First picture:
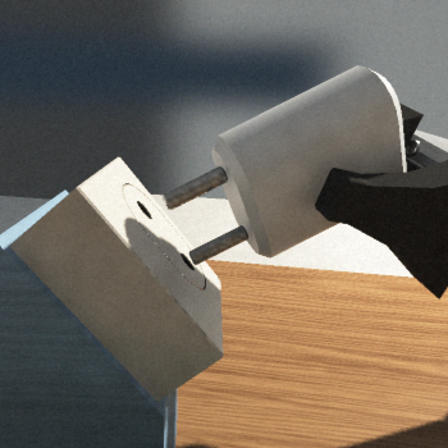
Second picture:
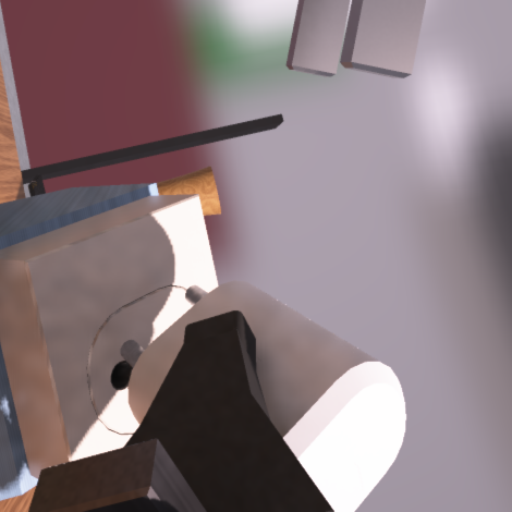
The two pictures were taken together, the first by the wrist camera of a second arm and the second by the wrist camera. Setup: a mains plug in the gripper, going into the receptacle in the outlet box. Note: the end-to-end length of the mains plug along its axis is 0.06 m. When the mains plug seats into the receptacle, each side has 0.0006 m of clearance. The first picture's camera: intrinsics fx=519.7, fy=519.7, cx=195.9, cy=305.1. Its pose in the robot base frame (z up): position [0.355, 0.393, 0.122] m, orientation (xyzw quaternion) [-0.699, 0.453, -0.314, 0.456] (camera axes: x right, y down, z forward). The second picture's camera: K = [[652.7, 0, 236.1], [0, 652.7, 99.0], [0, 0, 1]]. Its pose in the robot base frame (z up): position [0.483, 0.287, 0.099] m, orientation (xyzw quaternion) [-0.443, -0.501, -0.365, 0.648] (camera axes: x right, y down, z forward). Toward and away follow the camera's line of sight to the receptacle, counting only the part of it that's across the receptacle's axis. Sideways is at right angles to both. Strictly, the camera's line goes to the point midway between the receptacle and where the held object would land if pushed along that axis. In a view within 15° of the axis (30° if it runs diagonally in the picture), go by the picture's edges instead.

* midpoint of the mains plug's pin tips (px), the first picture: (178, 232)
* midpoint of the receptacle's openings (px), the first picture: (166, 236)
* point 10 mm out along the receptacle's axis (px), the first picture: (193, 214)
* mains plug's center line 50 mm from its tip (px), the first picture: (348, 147)
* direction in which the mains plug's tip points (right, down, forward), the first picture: [-0.89, 0.45, 0.00]
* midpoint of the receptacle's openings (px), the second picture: (153, 356)
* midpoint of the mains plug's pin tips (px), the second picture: (160, 319)
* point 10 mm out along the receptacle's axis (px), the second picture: (181, 363)
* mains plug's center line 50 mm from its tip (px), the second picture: (298, 435)
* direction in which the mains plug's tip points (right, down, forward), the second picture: [-0.57, -0.12, 0.82]
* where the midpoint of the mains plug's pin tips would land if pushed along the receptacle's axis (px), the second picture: (146, 317)
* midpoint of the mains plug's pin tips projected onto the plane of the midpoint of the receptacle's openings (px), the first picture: (162, 245)
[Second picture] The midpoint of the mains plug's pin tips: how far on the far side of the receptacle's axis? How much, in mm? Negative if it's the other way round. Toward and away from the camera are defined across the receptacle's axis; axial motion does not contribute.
-5.0
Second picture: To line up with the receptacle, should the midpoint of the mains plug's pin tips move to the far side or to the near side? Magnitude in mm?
far side, 5.0 mm
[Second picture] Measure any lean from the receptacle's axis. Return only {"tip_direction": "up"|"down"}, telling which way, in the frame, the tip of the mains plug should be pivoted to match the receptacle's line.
{"tip_direction": "down"}
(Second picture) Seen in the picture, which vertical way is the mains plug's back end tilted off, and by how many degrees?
Down, 17°
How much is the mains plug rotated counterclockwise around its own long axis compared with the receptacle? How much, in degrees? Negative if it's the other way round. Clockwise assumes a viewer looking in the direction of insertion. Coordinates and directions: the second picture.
+22
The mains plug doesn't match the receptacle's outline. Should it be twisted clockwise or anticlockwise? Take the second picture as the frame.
clockwise
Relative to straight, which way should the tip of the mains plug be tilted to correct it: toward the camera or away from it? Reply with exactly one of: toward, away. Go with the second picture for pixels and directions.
toward
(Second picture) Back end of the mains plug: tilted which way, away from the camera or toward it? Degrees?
Toward the camera, 5°
